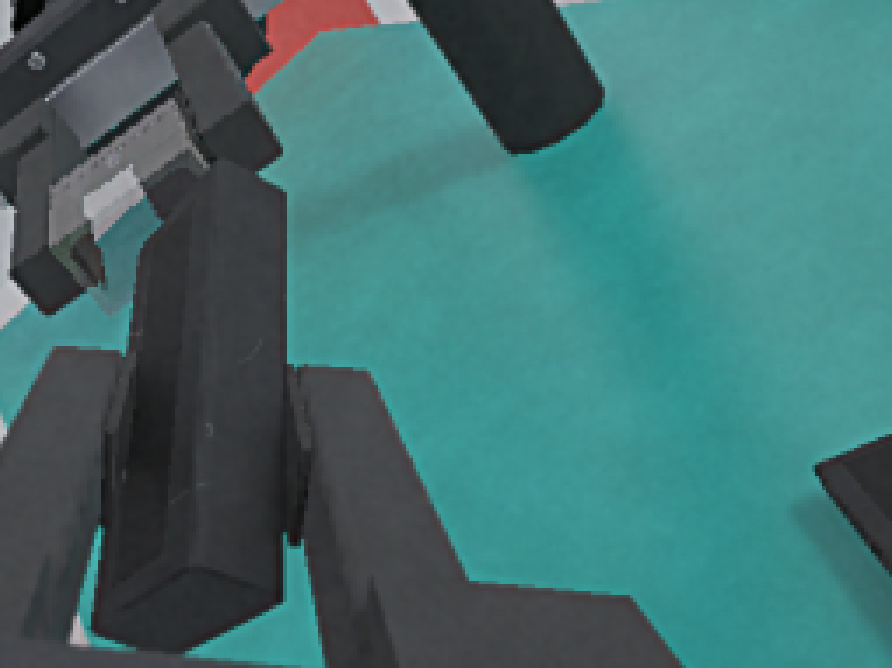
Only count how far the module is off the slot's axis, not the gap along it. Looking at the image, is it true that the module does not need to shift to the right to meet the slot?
Yes
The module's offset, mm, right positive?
13.5 mm
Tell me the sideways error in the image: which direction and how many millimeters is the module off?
Right, 13.5 mm
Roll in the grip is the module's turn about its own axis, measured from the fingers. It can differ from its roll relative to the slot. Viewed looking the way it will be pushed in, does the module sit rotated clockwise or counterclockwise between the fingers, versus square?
clockwise
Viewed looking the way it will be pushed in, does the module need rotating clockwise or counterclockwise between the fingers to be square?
counterclockwise
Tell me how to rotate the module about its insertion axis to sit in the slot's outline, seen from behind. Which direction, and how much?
Clockwise, 23.9 degrees
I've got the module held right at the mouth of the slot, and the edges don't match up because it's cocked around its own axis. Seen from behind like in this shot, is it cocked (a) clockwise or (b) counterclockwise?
b
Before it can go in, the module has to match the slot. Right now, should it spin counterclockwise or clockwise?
clockwise
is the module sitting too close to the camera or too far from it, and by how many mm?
too close to the camera, 6.4 mm
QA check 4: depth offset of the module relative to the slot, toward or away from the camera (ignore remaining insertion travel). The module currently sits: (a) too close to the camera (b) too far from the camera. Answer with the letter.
a
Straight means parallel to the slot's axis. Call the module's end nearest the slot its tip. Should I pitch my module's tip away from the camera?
Yes.
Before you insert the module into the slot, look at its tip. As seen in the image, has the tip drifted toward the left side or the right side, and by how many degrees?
The right side, 13.8 degrees
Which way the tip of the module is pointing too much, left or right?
It points too much to the right.
